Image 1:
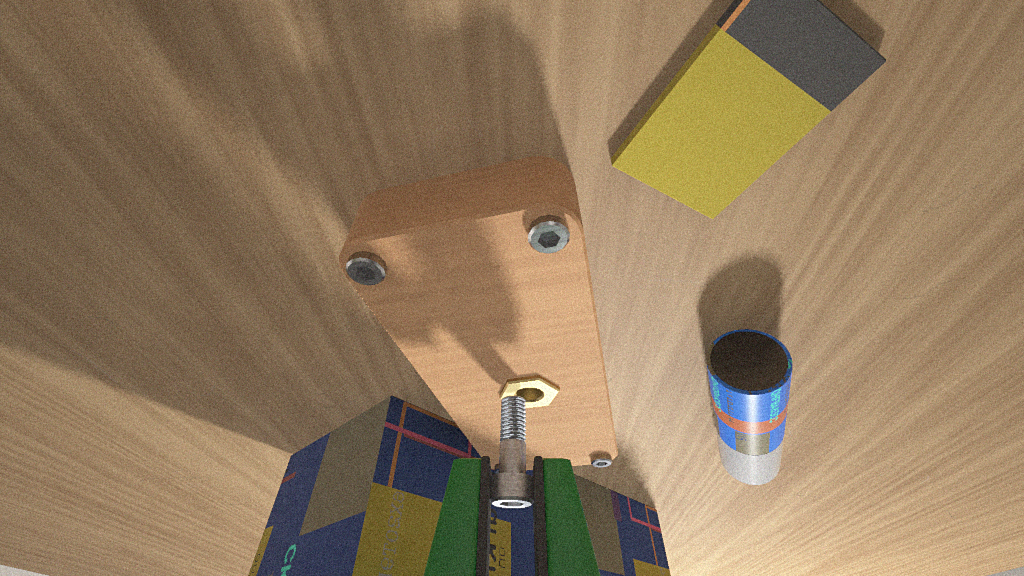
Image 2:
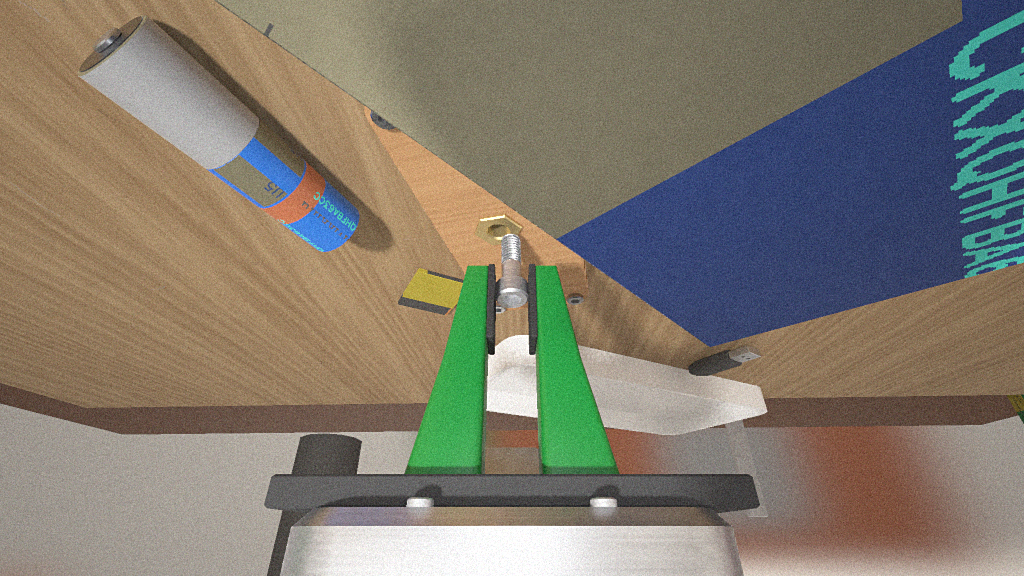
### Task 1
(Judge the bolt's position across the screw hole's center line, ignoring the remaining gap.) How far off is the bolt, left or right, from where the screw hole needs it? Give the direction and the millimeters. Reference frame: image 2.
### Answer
4 mm right
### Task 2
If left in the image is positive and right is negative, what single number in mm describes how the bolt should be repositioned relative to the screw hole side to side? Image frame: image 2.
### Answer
+4 mm
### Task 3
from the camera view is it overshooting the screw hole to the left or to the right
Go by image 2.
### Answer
to the right
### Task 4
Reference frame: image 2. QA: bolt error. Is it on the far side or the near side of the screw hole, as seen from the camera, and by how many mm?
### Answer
Far side, 1 mm
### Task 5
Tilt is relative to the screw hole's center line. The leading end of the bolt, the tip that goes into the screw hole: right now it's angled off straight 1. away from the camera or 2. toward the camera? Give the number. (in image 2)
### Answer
1
